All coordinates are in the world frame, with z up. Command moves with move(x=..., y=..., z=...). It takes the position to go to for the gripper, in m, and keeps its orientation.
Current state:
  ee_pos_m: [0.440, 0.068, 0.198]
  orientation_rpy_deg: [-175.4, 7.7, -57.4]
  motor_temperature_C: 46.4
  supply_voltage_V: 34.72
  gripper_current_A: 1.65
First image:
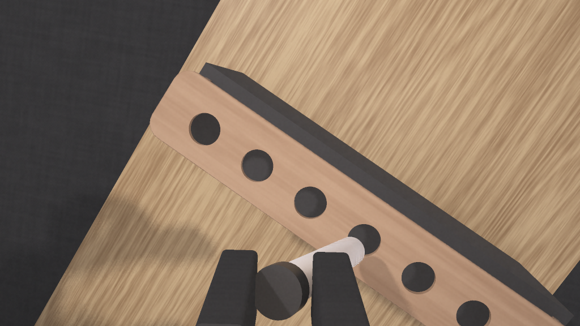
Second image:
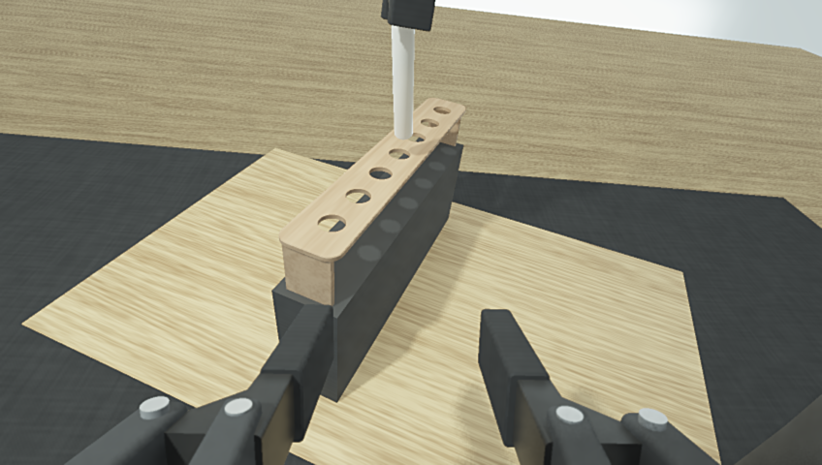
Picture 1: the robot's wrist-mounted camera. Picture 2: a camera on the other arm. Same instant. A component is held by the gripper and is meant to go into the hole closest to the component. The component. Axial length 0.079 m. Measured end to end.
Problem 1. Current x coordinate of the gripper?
0.440 m
